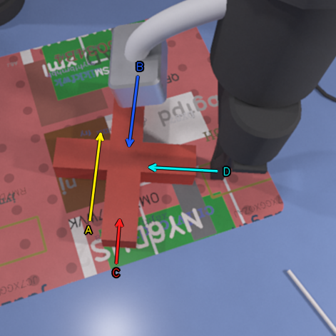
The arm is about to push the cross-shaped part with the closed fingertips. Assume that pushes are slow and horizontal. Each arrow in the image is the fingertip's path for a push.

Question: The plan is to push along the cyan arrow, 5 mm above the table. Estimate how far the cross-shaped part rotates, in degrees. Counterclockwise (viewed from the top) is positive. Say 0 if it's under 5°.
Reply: 0

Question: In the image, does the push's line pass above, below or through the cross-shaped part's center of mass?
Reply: Through it

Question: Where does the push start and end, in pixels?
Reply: From (216, 171) to (149, 167)
